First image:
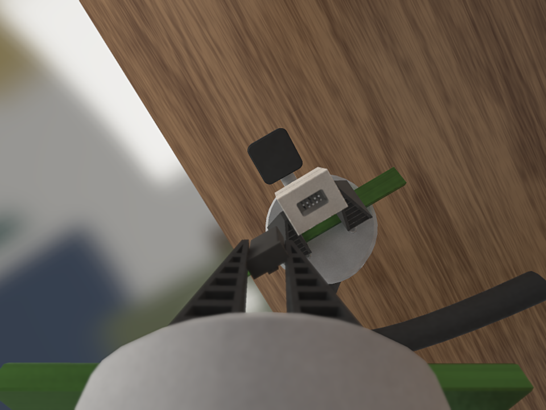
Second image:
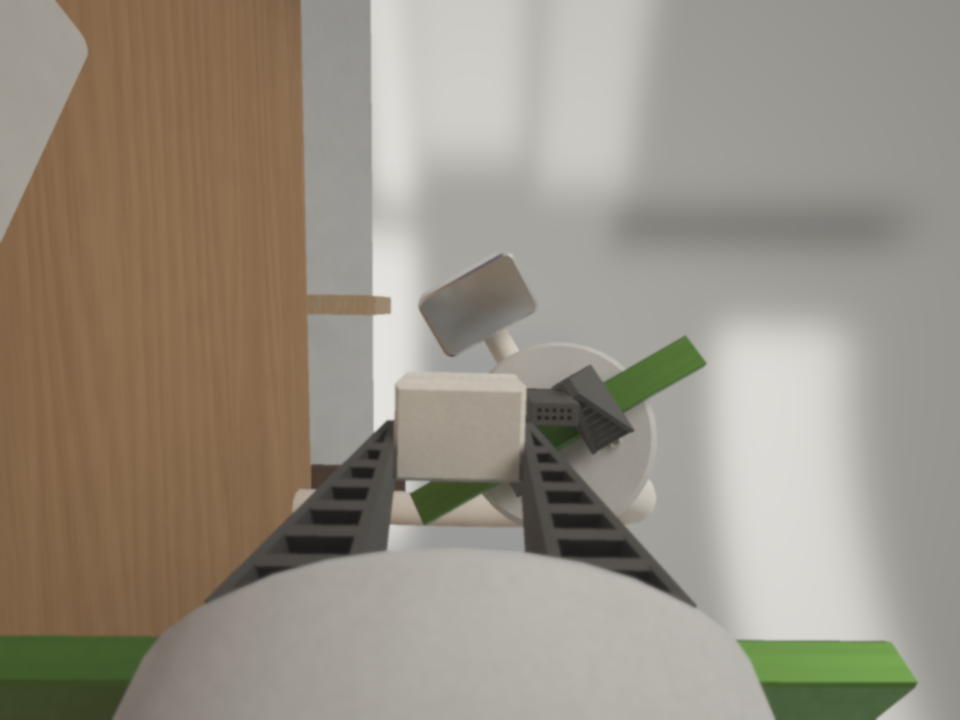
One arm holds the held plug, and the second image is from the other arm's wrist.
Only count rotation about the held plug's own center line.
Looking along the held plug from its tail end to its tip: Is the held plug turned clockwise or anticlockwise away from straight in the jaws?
anticlockwise
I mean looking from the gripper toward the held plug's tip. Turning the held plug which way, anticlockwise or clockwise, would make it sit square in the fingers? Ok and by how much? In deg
31° clockwise
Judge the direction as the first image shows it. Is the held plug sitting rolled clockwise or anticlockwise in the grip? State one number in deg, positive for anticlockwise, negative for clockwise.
31
